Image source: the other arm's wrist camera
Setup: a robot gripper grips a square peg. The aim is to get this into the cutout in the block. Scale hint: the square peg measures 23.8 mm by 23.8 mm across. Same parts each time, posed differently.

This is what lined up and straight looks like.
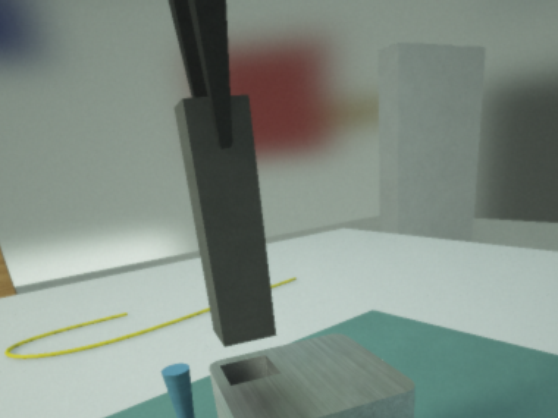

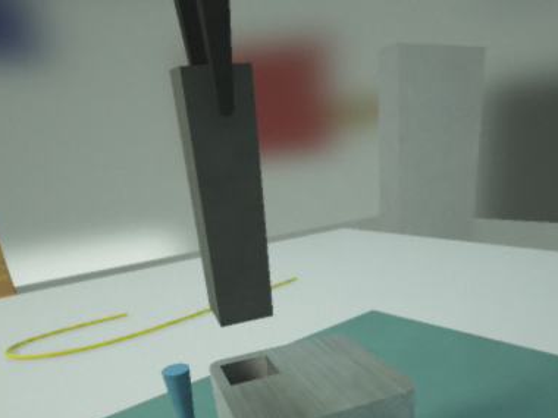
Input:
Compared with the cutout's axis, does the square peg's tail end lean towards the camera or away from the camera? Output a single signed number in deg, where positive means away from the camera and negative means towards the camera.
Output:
-8
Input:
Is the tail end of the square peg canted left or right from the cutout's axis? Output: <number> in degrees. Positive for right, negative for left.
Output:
1
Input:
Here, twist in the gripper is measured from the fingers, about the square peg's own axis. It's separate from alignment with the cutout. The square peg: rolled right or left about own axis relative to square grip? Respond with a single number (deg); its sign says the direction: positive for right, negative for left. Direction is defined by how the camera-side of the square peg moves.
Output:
0
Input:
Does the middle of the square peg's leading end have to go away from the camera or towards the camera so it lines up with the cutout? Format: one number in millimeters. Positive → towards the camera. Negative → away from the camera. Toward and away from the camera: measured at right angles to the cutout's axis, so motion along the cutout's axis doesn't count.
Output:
2
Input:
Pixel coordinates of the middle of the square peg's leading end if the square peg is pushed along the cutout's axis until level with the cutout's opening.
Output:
[248, 367]

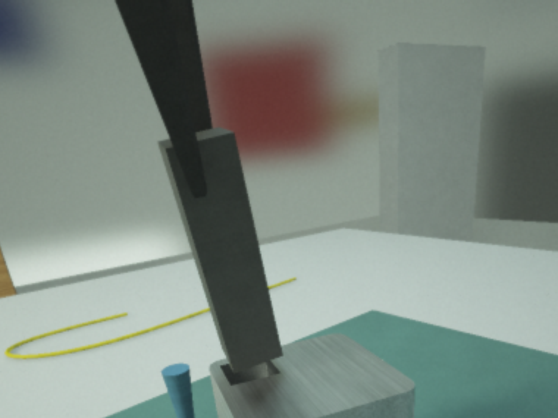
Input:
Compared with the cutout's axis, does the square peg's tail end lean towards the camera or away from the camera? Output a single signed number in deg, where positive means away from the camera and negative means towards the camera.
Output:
-10
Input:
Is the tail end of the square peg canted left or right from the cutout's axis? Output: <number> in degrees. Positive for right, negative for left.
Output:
-6
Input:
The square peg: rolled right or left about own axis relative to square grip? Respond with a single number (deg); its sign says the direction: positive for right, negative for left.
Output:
21
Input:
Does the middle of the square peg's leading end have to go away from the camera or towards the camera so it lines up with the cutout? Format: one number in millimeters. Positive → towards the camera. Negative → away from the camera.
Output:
1
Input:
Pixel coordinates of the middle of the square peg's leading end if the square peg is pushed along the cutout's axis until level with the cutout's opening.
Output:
[253, 367]

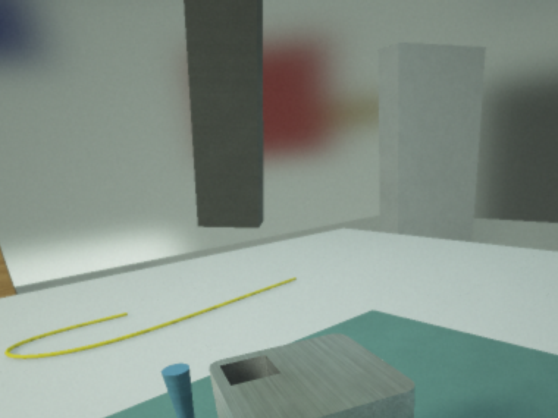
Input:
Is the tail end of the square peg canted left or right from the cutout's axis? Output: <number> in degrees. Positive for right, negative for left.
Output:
7
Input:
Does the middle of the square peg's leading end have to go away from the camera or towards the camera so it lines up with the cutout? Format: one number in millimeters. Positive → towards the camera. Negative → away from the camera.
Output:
-1
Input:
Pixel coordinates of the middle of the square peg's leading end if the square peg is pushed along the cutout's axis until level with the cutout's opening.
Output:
[253, 369]

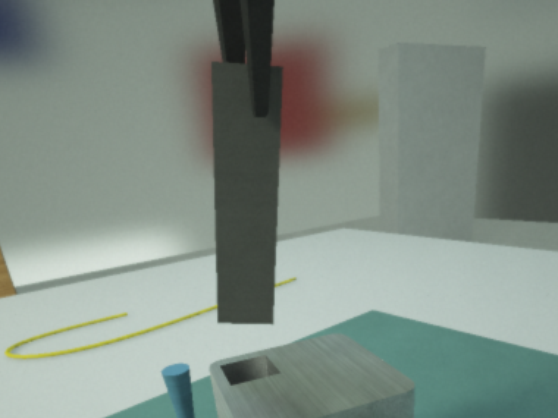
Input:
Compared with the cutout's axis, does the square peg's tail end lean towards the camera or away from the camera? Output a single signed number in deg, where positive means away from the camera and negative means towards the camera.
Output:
-3
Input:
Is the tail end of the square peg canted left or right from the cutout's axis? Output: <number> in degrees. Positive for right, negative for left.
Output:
8
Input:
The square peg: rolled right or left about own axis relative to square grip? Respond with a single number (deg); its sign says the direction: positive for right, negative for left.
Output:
-16
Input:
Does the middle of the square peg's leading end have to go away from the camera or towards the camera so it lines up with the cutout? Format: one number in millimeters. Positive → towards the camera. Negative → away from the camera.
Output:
-1
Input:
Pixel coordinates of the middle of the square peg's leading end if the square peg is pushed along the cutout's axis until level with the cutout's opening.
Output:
[253, 369]

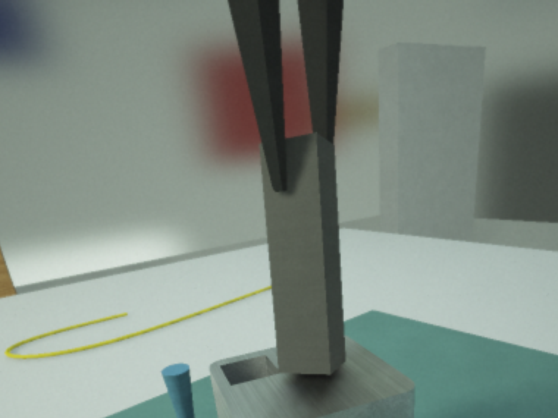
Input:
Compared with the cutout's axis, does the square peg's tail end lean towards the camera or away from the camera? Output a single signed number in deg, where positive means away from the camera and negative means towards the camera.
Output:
12
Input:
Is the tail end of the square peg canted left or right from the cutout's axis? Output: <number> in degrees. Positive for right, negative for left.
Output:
2
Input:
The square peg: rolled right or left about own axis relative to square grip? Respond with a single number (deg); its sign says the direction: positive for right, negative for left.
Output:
17
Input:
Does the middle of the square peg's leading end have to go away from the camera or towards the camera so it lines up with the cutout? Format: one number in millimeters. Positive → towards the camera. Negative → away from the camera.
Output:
-12
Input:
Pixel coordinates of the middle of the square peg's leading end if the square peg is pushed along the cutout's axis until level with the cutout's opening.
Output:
[313, 373]

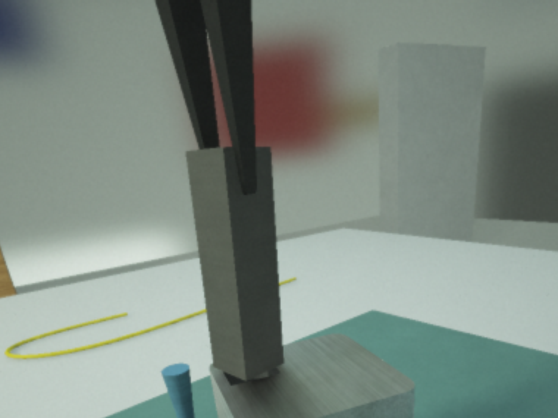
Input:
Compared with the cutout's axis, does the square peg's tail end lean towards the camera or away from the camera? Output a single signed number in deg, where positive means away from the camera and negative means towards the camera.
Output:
1
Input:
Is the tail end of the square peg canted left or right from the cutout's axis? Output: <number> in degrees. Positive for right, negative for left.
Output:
3
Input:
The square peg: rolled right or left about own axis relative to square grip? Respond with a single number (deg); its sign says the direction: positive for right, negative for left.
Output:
14
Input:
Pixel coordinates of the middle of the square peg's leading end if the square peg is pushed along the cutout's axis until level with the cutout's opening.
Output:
[249, 369]
